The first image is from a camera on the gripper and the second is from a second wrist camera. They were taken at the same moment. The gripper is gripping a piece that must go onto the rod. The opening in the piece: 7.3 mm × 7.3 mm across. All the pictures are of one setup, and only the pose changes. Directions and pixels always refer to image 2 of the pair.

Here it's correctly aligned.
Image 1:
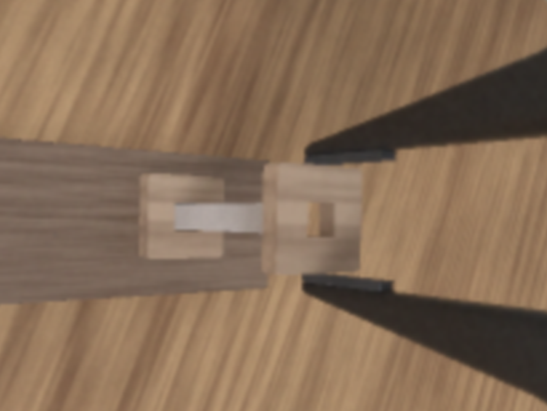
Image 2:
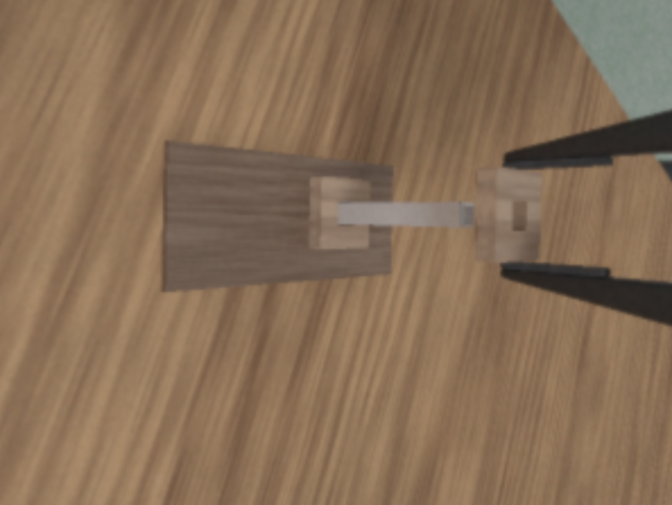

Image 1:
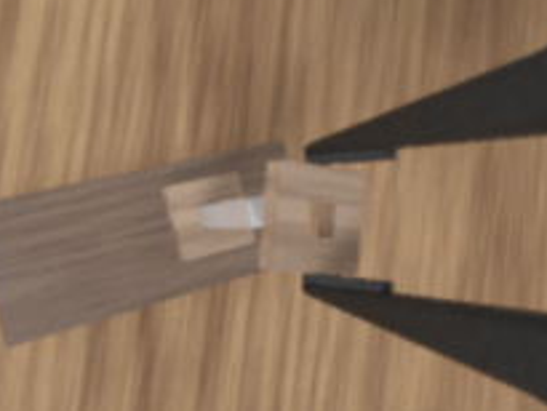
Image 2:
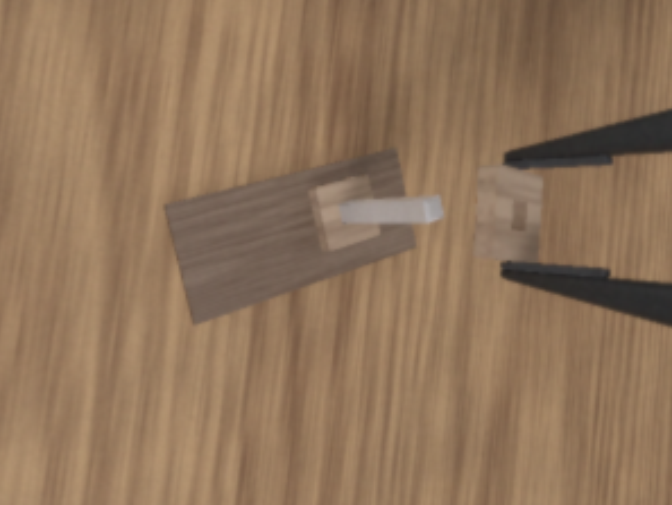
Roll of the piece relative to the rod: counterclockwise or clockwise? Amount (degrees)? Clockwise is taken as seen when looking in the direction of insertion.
clockwise, 19°

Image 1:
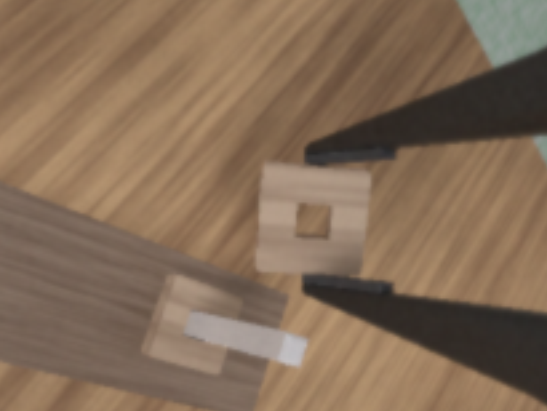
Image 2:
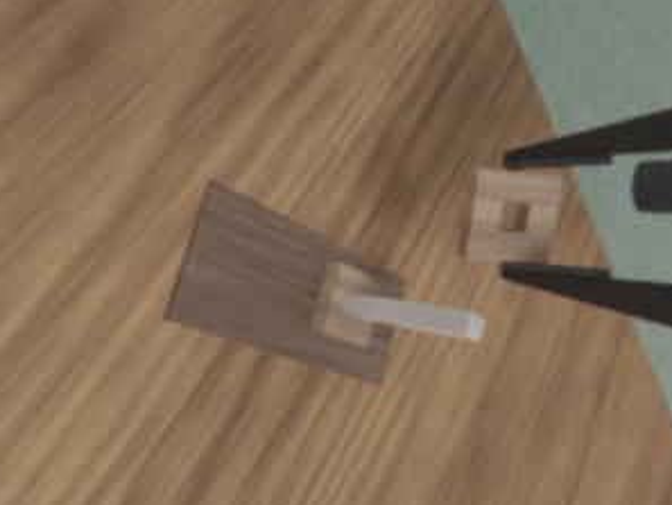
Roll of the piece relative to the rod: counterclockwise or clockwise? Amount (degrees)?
counterclockwise, 20°

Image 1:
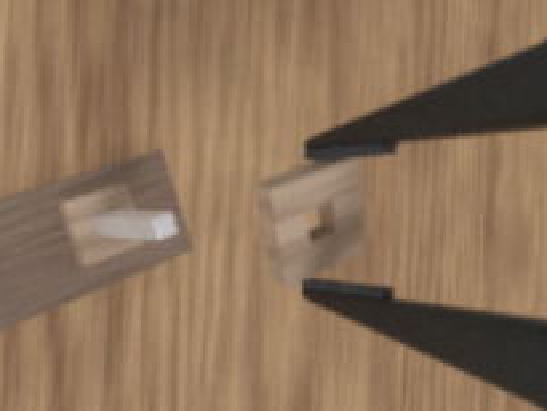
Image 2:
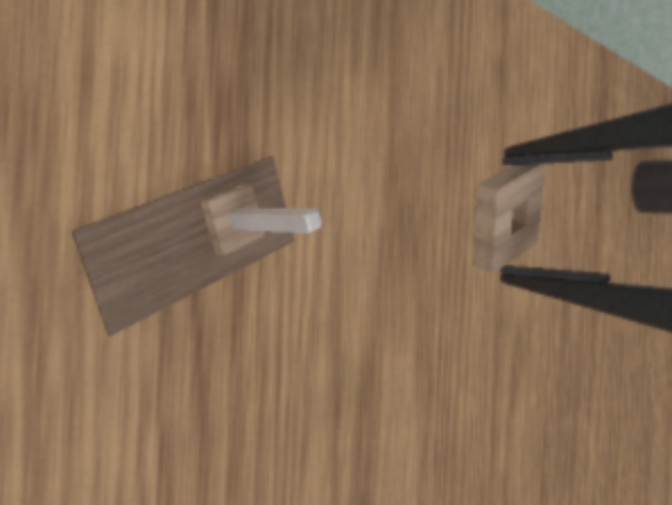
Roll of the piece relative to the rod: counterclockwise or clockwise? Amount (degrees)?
0°

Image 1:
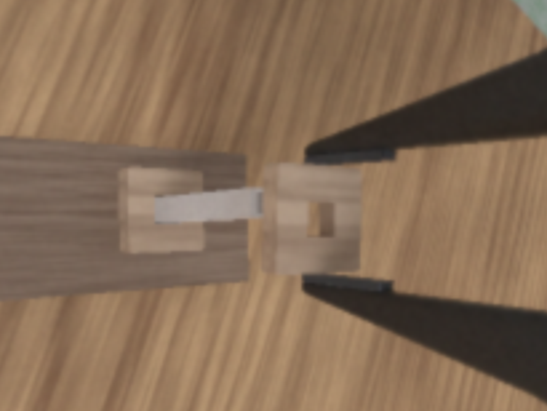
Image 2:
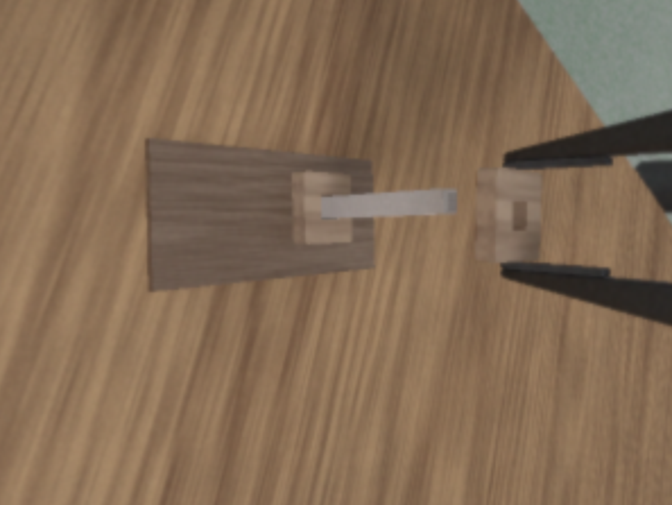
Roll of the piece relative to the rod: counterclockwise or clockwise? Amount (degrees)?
clockwise, 1°

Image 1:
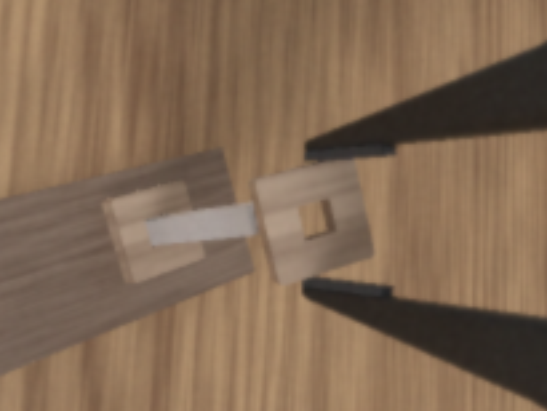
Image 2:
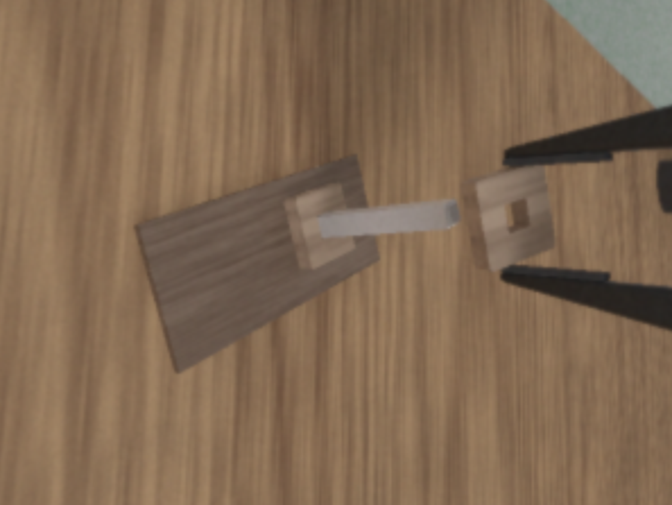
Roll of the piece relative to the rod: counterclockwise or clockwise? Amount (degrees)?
clockwise, 1°
